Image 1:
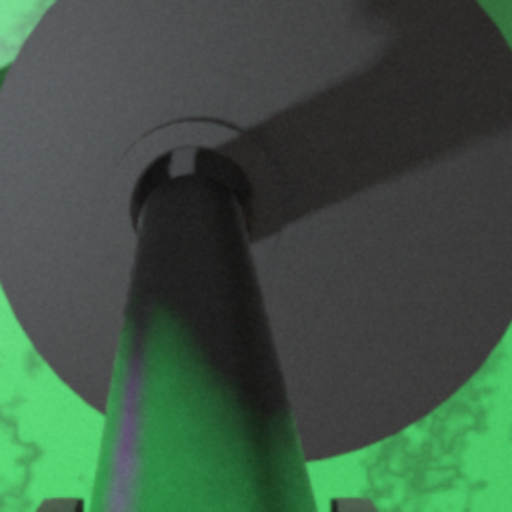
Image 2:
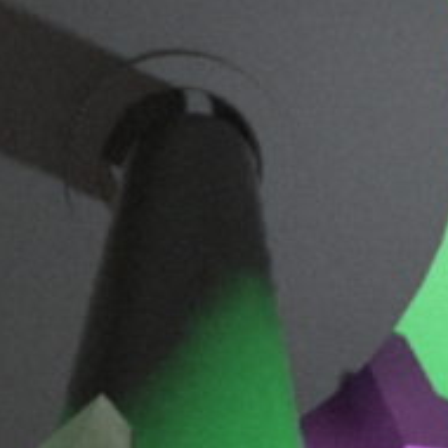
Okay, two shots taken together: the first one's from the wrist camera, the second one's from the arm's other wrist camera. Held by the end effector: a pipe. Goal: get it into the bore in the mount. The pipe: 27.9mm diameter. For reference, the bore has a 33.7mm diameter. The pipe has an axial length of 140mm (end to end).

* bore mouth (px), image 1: (194, 208)
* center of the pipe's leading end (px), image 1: (191, 226)
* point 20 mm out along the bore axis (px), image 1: (193, 236)
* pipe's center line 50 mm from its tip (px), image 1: (194, 306)
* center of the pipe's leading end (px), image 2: (190, 179)
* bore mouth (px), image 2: (180, 169)
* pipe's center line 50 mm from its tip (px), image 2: (185, 283)
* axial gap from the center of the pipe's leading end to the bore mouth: 9 mm
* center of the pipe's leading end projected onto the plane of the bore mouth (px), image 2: (188, 166)
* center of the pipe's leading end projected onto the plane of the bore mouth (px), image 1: (192, 214)

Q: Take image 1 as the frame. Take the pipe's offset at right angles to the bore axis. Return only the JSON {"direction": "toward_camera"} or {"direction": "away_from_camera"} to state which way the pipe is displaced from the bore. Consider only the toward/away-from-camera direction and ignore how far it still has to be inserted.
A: {"direction": "away_from_camera"}

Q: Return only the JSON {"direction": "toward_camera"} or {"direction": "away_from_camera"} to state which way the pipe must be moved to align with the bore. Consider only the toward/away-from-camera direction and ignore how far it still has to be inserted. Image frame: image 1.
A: {"direction": "toward_camera"}

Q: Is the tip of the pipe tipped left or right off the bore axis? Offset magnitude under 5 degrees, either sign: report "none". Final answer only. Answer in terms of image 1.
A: none

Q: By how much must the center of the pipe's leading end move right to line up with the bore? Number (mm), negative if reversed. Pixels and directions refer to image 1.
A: 1

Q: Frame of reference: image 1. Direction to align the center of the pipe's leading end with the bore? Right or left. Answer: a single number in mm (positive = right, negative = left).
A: 1

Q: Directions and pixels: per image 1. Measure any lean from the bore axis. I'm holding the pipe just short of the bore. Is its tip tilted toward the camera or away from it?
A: Away from the camera.
